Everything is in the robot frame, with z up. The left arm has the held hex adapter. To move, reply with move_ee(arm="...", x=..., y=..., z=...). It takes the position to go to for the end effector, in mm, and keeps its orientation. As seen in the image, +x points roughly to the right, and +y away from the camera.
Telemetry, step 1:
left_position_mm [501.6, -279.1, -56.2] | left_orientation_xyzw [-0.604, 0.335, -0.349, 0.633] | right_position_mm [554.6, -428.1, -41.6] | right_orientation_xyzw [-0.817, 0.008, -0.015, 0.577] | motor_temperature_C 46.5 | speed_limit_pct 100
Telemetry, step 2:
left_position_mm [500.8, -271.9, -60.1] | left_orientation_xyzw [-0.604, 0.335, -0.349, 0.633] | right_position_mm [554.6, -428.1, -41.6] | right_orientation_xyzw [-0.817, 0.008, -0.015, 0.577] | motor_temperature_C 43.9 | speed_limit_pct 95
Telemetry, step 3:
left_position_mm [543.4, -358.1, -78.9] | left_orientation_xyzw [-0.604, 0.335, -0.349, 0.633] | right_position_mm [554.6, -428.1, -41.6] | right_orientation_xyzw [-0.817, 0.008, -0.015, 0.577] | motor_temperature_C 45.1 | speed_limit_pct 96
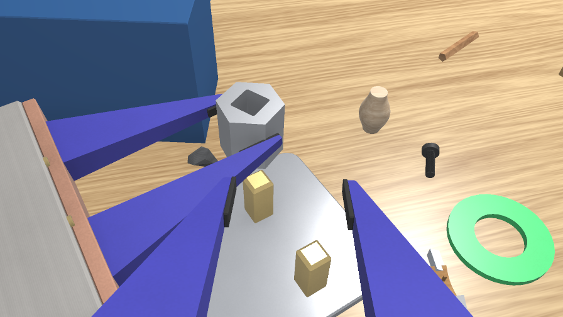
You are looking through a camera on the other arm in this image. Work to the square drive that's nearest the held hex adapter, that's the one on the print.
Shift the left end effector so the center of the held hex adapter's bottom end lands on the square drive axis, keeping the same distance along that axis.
move_ee(arm="left", x=546.0, y=-357.8, z=-78.9)
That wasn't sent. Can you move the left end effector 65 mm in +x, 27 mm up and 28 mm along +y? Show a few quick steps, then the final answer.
Now at [543.4, -358.1, -78.9]
Move by [65.0, 28.0, 27.0]
x: 543.4 + 65.0 = 608.4
y: -358.1 + 28.0 = -330.1
z: -78.9 + 27.0 = -51.9
=> move_ee(arm="left", x=608.4, y=-330.1, z=-51.9)
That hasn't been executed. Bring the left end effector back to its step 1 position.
move_ee(arm="left", x=501.6, y=-279.1, z=-56.2)
